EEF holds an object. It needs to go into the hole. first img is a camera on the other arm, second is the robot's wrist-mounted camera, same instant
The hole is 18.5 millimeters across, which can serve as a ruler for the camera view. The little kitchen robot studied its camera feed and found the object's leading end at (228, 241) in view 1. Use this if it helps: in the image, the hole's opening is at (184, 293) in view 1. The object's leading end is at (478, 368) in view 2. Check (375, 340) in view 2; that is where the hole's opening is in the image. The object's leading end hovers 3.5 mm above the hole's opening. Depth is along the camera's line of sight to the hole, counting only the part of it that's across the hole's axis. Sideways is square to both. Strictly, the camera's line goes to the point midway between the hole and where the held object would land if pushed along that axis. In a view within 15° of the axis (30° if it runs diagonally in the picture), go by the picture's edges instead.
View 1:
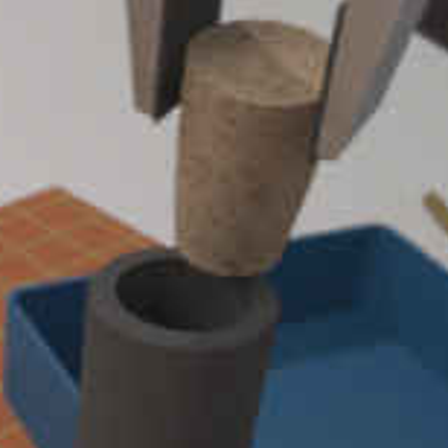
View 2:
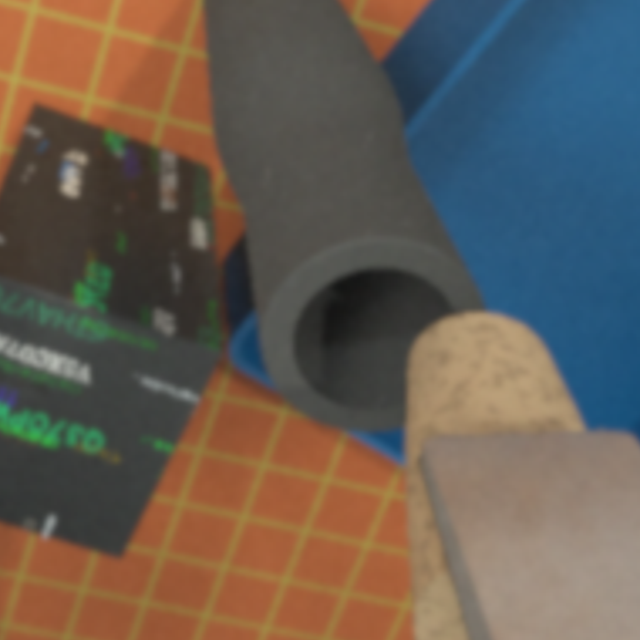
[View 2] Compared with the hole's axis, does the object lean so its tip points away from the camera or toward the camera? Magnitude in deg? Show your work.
If it were straight, the object would be seen about 43° from end-on
It's seen about 45° from end-on
Its tail end leans 45 - 43 = 2° away from the camera, so its tip points toward the camera
Final answer: 2 degrees toward
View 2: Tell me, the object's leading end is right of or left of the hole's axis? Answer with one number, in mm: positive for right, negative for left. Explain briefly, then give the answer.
Tip at (478, 368), hole at (375, 340)
Gap along the axis ≈ 3.5 mm
Pushed straight in, it lands at (468, 346)
Its miss has a component of 83.8 px right
Scale that way ≈ 9.04 px/mm
Offset = 83.8 / 9.04 = 9.3 mm
Final answer: 9.3
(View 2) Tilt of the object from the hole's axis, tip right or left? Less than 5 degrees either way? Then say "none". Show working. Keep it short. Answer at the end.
Tip at (478, 368)
10 mm back along its center line: (496, 448)
If it were straight, that would be at (513, 441)
The difference has a component of 18.1 px left
At about 10.44 px/mm, that's 18.1 / 10.44 = 1.7 mm
Its tail end leans asin(1.7 / 10) = 10° that way, so its tip points right
Final answer: Right
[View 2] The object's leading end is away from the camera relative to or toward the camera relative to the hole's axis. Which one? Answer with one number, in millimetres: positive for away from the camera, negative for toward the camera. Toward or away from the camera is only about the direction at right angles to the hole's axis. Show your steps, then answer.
View 2: tip at (478, 368), hole at (375, 340)
View 1: tip at (228, 241), hole at (184, 293)
Let g be the gap along the axis, d the offset away from view 2's camera, and s the offset to the right in view 2
s ≈ 9.3 mm
In view 2 it looks 5.4 mm out along the axis: 0.64 g + 0.77 d - 0.05 s = 5.4
In view 1 it looks 7.8 mm out along the axis: 0.86 g + 0.52 s = 7.8
Solving: g = 3.4 mm, d = 4.8 mm
Final answer: 4.8
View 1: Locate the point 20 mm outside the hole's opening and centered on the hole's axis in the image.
(205, 152)
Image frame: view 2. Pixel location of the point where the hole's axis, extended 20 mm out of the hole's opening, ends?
(425, 493)
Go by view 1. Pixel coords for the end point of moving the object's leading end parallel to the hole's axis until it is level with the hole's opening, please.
(224, 263)
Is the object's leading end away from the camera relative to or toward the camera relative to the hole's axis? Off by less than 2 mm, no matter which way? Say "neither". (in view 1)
Away
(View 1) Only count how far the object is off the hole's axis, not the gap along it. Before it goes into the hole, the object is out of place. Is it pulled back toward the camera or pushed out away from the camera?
Pushed out
